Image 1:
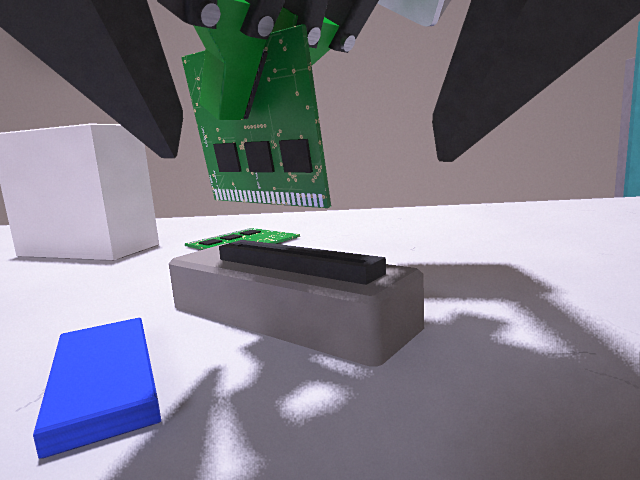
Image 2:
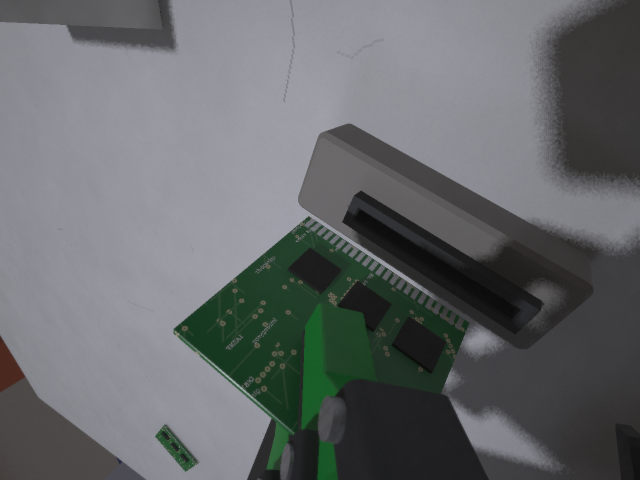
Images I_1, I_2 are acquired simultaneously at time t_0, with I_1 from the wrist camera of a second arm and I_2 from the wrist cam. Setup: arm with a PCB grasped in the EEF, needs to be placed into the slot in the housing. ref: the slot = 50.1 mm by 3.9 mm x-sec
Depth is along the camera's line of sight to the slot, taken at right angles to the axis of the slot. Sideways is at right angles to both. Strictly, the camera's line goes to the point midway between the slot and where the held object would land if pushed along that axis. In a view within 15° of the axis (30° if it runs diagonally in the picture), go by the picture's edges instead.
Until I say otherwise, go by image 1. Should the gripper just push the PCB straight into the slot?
Not yet. Swing the PCB's rear end 5 degrees right and 7 degrees farther from the camera, pivoting on its leading end. Move the PCB 0.0068 m right and 0.0061 m closer to the camera. Then guide it straight in.
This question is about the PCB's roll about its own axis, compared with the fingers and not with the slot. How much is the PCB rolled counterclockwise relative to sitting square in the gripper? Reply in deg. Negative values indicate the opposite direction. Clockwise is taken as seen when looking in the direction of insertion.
3
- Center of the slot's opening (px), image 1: [293, 251]
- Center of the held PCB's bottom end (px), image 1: [266, 203]
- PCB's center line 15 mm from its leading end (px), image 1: [257, 153]
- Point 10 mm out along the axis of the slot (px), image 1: [291, 217]
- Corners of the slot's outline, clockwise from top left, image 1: [232, 244], [241, 242], [369, 258], [361, 262]
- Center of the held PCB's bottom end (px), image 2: [383, 267]
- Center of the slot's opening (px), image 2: [431, 261]
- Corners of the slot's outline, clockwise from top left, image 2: [358, 209], [521, 311], [511, 320], [354, 219]
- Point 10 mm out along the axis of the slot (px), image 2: [419, 279]
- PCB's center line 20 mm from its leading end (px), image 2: [343, 319]
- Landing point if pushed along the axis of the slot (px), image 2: [402, 244]
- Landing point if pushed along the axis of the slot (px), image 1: [270, 248]
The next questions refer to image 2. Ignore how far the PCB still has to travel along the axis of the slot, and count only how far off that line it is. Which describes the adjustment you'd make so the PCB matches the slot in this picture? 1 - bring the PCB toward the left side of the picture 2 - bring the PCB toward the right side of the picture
2
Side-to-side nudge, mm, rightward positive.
9.1 mm
